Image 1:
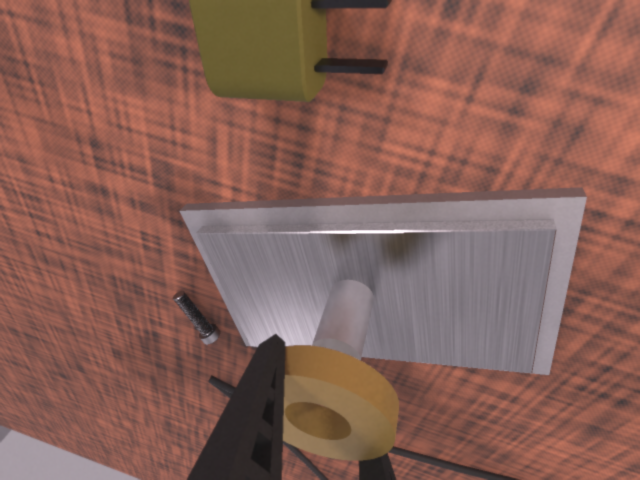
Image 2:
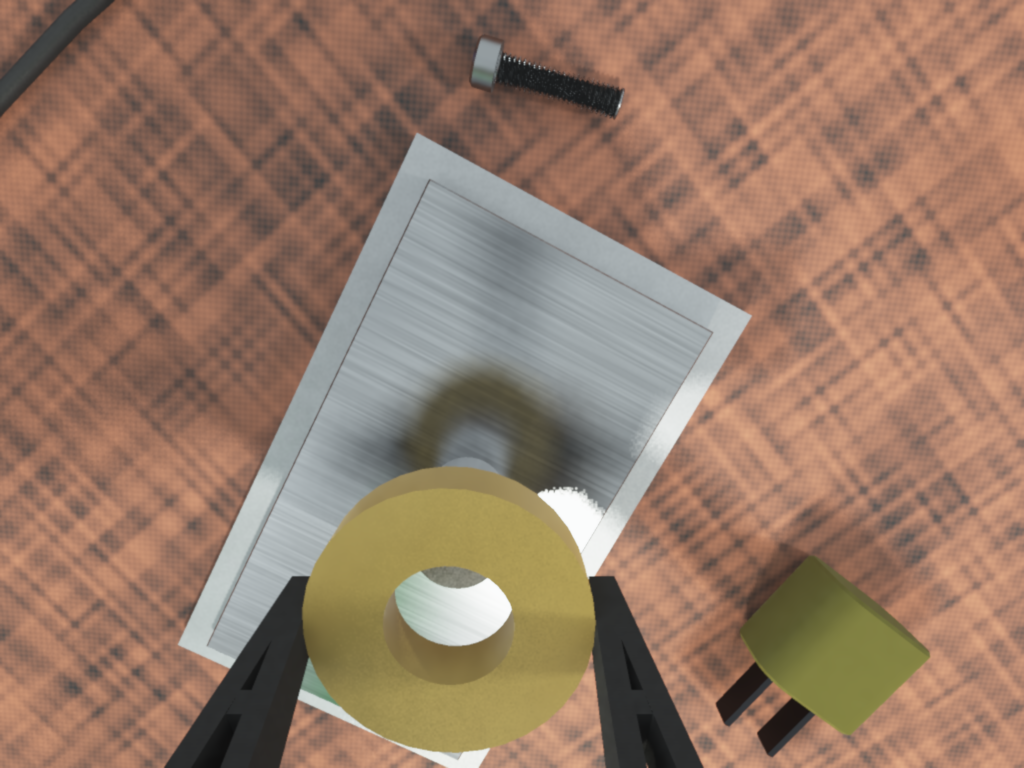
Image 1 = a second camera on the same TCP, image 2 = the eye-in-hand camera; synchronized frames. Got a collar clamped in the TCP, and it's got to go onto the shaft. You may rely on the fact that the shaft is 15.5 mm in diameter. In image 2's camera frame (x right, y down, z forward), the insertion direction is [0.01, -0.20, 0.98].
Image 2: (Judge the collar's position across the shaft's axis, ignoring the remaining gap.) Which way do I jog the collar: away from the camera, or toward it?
toward
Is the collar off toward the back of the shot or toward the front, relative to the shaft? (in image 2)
Toward the back
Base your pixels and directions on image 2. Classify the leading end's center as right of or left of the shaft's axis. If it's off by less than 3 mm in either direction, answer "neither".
neither
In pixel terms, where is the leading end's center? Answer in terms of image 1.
[326, 390]
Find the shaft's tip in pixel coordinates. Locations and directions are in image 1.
[335, 355]
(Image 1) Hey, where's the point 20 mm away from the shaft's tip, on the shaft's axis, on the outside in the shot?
[317, 417]
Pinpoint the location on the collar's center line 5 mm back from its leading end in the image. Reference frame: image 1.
[321, 407]
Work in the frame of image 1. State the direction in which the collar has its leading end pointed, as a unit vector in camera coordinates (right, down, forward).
[0.26, -0.61, 0.75]
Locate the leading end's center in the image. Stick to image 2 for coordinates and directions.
[454, 592]
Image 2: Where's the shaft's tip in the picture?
[457, 547]
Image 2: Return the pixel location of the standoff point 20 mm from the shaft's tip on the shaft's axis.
[444, 613]
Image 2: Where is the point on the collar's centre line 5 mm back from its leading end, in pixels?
[451, 610]
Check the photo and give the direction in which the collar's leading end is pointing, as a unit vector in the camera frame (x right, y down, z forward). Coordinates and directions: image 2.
[0.01, -0.20, 0.98]
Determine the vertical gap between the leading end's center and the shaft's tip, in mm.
12.7 mm
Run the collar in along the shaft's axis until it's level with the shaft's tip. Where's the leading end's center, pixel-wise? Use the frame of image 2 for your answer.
[461, 553]
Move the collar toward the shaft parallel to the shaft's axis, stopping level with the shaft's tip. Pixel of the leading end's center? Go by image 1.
[336, 353]
